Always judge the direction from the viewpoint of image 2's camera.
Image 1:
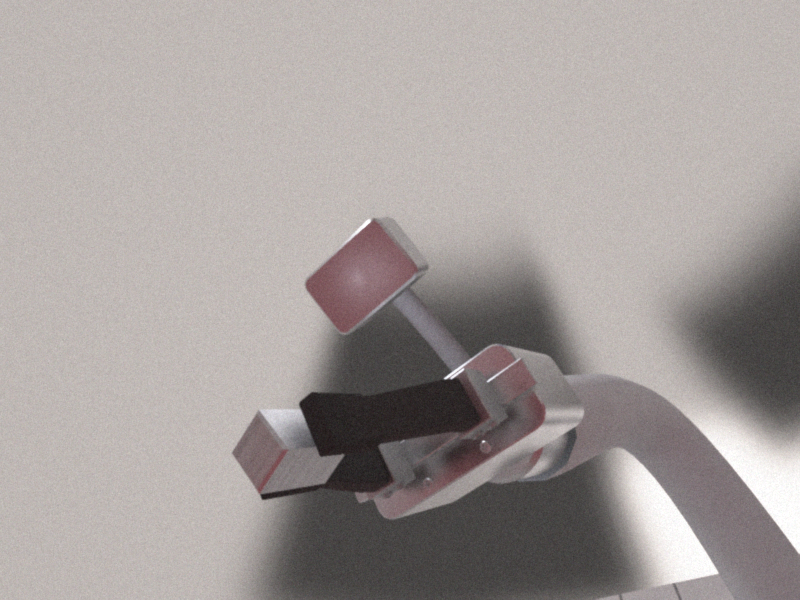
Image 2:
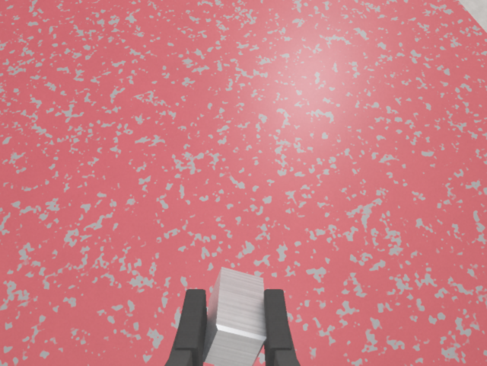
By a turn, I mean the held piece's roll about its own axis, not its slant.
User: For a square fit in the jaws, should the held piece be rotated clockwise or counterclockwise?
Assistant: Counterclockwise
